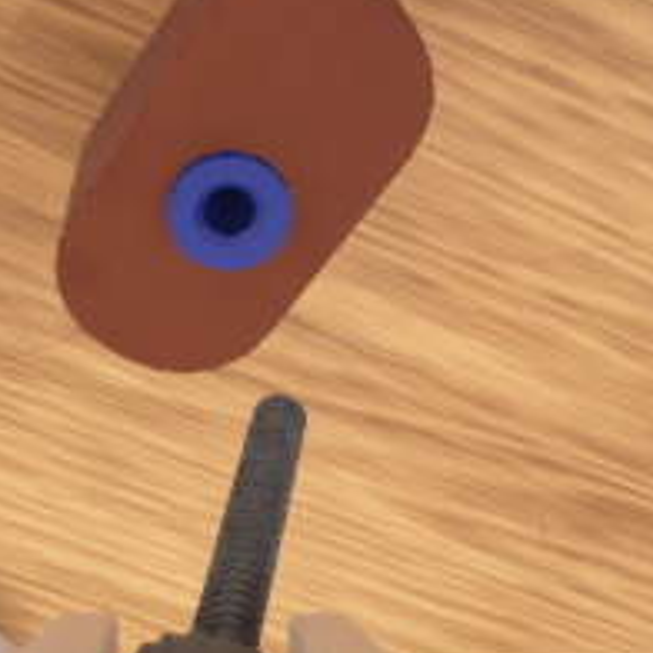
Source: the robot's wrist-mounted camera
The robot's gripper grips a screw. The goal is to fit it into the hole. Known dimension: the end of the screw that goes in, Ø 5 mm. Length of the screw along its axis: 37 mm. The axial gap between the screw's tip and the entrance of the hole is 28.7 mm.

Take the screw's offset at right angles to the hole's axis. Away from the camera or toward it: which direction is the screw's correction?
Toward the camera.

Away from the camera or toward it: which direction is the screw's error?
Away from the camera.

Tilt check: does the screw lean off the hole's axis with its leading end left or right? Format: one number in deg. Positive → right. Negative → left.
+12
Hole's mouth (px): (229, 215)
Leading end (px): (280, 415)
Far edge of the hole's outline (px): (231, 239)
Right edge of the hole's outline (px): (256, 213)
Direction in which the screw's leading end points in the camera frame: [0.20, -0.46, 0.86]
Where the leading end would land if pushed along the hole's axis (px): (265, 267)
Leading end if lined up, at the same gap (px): (236, 353)
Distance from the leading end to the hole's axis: 7.6 mm
